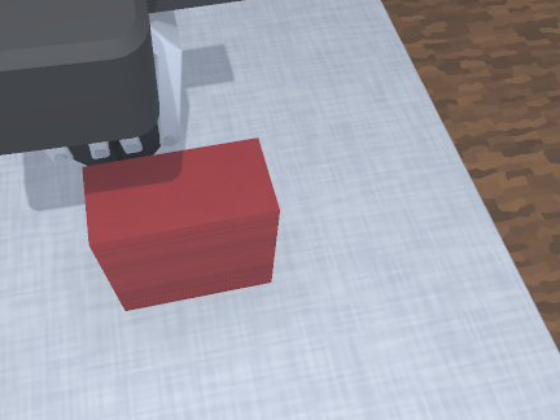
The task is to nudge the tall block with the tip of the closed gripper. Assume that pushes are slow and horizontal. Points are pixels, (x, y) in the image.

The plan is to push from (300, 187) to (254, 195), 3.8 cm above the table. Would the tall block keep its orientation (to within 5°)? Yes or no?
Yes
